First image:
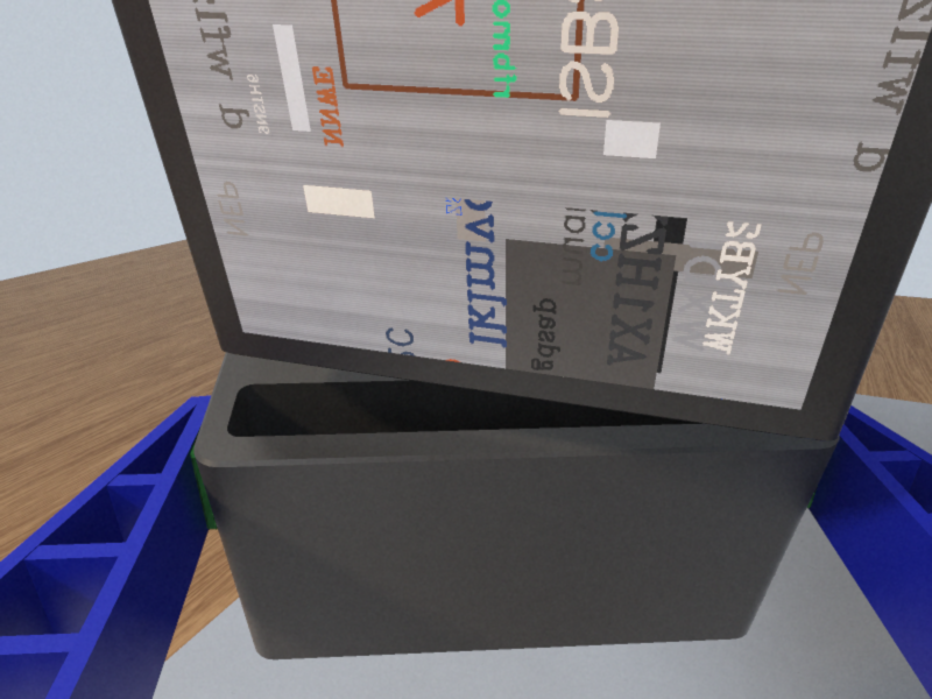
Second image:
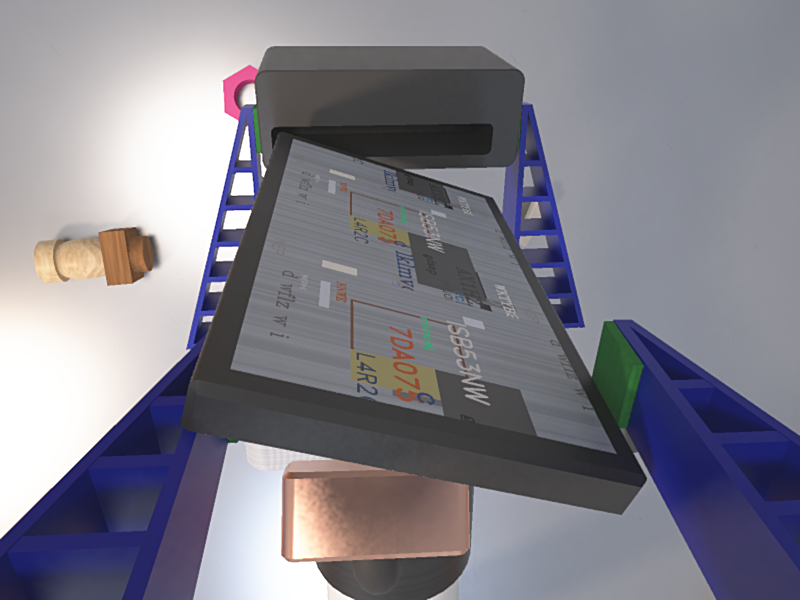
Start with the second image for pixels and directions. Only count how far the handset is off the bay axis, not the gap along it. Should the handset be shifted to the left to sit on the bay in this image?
No
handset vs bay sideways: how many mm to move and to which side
2.9 mm, right
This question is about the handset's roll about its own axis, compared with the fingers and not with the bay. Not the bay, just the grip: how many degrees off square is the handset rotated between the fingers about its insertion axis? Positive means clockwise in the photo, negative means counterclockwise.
18.1°
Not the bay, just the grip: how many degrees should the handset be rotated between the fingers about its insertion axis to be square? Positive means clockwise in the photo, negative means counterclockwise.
-18.1°
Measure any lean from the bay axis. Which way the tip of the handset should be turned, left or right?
It should be turned to the left.
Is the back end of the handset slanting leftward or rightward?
It slants leftward.
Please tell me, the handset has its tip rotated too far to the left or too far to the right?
Too far to the right.
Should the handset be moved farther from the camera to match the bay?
No
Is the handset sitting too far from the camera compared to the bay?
Yes
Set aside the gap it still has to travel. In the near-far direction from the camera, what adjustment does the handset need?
Move it nearer the camera.
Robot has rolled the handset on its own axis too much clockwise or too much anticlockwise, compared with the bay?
clockwise
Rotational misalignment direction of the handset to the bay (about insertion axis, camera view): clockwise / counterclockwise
clockwise
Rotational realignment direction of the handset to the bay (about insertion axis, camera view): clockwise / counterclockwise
counterclockwise
